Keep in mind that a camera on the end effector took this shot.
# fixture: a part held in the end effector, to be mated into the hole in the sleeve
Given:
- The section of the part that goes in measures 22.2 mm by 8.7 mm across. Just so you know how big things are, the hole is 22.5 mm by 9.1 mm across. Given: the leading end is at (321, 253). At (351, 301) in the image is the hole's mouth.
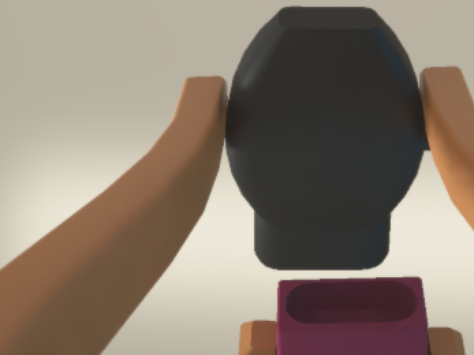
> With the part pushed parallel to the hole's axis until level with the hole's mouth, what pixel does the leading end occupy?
(322, 306)

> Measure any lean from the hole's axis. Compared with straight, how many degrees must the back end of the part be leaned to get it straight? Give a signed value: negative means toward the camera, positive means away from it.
-5°

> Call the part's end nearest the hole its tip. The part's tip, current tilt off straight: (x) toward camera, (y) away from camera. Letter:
x

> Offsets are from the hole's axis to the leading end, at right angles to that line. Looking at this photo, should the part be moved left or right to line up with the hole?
It should be moved right.

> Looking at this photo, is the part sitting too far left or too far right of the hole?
It's sitting too far left.

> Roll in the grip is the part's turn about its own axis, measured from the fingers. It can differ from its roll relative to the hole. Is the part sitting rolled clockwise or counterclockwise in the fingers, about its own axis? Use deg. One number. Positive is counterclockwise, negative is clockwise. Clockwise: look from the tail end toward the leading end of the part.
0

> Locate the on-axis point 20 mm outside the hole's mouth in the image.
(352, 210)

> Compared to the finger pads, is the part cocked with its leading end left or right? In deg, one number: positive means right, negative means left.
-3

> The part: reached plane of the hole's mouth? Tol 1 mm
No

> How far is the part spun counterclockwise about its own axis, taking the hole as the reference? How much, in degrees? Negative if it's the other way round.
0

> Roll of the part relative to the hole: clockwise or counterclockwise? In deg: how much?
0°

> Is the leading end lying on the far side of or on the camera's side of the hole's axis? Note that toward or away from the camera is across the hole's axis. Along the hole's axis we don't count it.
Camera's side

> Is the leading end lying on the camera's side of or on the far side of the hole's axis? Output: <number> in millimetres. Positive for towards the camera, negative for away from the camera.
1.1
